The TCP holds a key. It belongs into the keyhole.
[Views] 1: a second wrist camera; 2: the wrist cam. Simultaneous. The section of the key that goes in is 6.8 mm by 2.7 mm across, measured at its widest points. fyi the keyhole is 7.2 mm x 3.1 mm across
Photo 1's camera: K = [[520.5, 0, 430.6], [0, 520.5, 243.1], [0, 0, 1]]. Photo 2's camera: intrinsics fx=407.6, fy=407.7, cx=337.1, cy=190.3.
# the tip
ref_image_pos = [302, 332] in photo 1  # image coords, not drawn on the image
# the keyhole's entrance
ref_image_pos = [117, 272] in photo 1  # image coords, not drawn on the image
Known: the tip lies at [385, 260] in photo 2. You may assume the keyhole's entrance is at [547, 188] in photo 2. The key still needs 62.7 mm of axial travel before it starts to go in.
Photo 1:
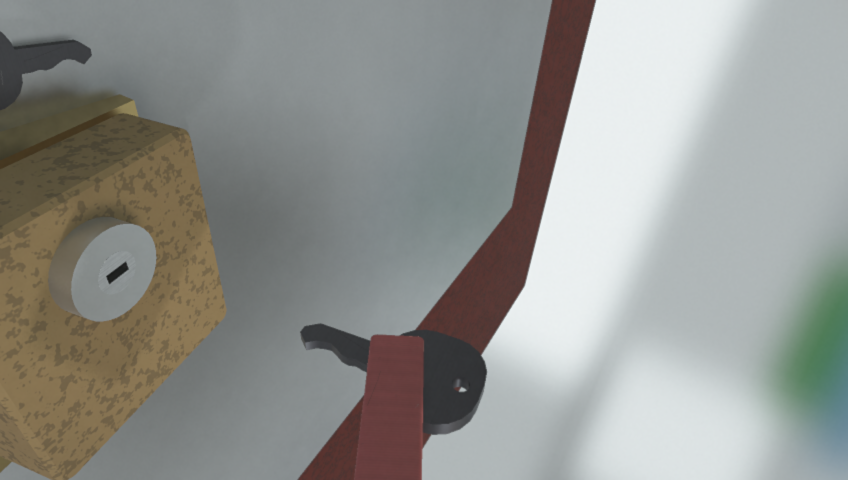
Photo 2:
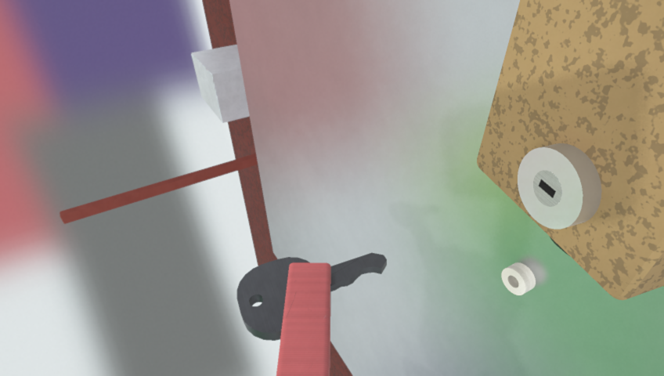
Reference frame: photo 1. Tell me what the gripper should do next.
Swing the key's back end 3° to the far side, pivoting on its tip. Shift the key 0.9 mm toward the bottom of the picture and 9.6 mm to the far side. Then guide it straight in.
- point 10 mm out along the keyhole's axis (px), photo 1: [146, 282]
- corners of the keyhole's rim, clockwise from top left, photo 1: [105, 276], [125, 261], [128, 269], [108, 284]
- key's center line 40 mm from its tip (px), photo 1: [458, 388]
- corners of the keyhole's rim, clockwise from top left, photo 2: [541, 178], [556, 191], [552, 198], [538, 185]
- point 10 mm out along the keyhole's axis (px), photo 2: [523, 194]
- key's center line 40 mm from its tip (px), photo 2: [258, 303]
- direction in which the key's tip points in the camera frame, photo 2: [0.93, -0.26, 0.27]
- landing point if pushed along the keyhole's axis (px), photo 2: [549, 215]
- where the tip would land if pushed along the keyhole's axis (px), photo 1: [94, 261]
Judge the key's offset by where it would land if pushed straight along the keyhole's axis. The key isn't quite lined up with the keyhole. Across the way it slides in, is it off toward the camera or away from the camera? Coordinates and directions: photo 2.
away
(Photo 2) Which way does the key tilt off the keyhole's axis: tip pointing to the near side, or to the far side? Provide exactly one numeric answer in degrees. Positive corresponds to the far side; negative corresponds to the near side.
0
